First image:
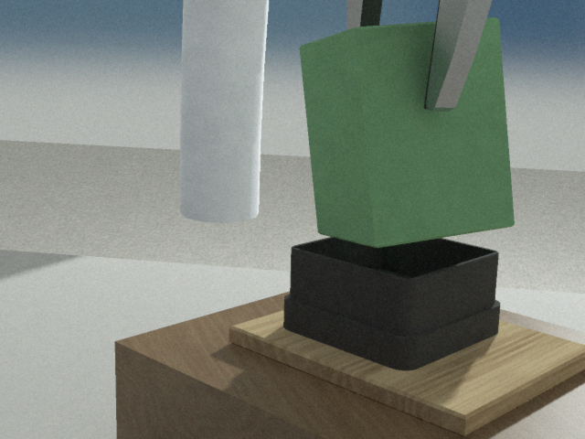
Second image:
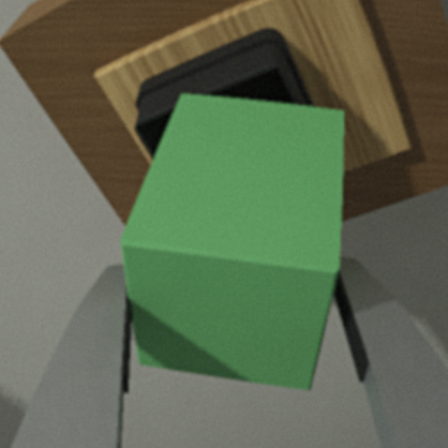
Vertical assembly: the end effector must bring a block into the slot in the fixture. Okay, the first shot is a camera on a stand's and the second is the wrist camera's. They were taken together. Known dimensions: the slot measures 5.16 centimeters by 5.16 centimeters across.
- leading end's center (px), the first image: [411, 230]
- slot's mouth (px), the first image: [395, 249]
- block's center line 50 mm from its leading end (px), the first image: [398, 86]
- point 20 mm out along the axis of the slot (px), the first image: [398, 194]
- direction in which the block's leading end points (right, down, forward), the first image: [0.10, 0.99, 0.11]
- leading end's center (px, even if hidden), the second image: [258, 164]
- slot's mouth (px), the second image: [237, 157]
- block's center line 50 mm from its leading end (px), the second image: [236, 273]
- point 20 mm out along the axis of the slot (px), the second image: [238, 190]
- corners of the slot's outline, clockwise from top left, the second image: [136, 126], [277, 67], [331, 188], [203, 234]
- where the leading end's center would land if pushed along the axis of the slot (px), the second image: [257, 152]
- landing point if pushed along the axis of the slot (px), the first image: [410, 253]
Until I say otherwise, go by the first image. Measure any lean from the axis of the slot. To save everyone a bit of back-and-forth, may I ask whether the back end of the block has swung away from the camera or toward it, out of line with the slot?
Away
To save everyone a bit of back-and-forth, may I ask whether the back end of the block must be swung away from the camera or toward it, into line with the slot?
Toward
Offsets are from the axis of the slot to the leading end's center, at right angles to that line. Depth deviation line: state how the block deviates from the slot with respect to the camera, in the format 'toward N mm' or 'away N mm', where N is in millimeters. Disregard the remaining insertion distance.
toward 5.0 mm
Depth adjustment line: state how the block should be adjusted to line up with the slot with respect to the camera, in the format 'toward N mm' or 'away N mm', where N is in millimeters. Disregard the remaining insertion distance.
away 5.0 mm
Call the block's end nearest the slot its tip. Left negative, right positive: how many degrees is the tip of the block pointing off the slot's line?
8°
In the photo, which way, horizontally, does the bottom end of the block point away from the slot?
Right
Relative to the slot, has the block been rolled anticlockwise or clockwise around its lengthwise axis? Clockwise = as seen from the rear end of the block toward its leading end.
clockwise
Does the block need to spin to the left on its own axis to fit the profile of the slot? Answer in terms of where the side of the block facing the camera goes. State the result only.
no
